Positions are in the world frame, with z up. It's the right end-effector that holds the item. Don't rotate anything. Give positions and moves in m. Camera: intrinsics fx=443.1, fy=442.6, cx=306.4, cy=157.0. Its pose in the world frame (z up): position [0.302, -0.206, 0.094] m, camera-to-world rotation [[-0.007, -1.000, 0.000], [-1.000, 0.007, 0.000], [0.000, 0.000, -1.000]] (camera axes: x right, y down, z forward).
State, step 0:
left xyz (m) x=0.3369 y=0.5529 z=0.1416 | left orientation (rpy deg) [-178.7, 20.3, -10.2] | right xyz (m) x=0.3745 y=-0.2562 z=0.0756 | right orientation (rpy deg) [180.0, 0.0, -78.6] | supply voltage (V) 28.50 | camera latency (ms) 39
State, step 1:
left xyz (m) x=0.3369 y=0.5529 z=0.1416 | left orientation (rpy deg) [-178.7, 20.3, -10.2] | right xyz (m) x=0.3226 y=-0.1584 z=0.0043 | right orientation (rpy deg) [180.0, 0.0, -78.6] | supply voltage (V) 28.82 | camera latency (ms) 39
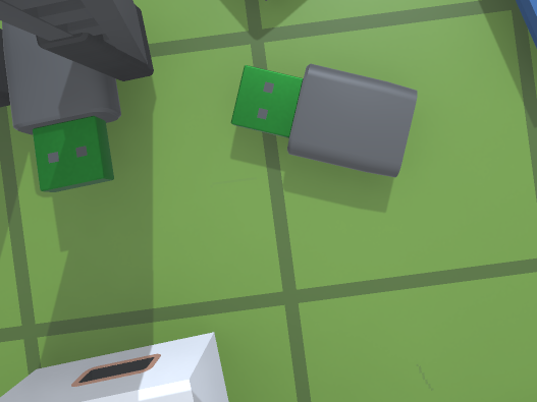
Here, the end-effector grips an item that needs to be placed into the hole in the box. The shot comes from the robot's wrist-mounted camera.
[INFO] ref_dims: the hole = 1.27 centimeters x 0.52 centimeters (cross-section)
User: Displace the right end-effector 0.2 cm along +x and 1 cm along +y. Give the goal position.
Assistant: x=0.3246 y=-0.1484 z=0.0043

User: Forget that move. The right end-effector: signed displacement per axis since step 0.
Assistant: x=-0.0519 y=0.0978 z=-0.0713

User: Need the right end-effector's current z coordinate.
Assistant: 0.0043 m

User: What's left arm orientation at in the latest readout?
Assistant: [-178.7, 20.3, -10.2]
